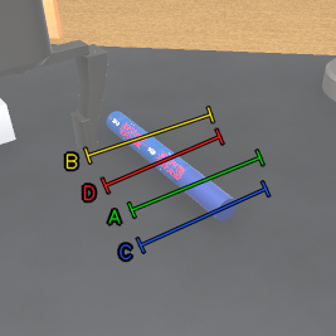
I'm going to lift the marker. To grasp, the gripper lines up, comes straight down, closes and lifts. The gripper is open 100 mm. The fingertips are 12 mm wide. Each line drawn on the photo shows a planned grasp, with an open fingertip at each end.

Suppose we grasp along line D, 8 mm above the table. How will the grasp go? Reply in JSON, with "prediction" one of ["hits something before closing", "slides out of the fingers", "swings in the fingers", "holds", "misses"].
{"prediction": "holds"}
